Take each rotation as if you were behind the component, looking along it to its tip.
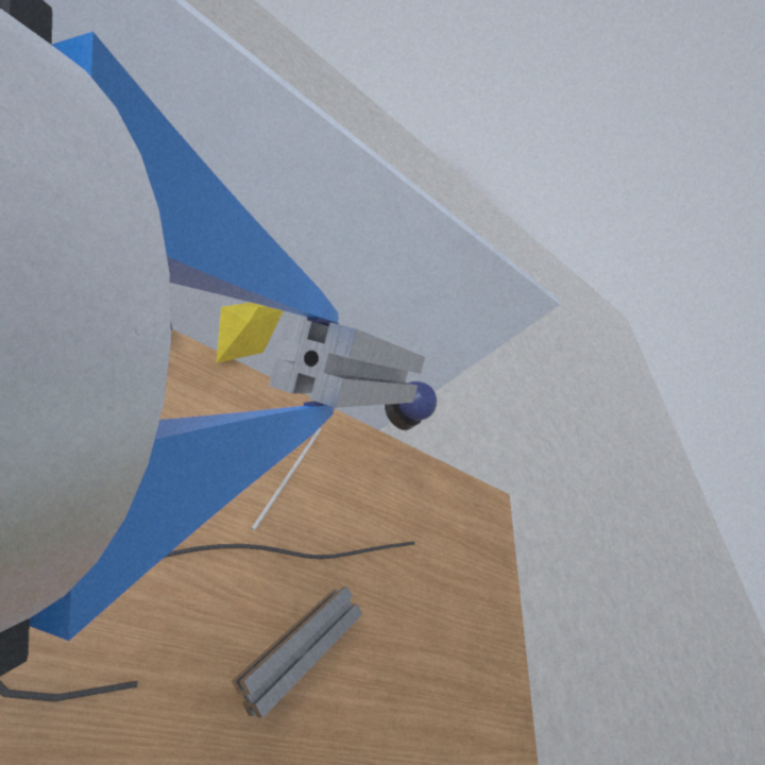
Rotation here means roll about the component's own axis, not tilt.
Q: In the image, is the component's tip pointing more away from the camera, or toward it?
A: away

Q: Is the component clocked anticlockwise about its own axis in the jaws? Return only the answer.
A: no

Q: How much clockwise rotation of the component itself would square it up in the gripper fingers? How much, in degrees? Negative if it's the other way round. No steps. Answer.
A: -12
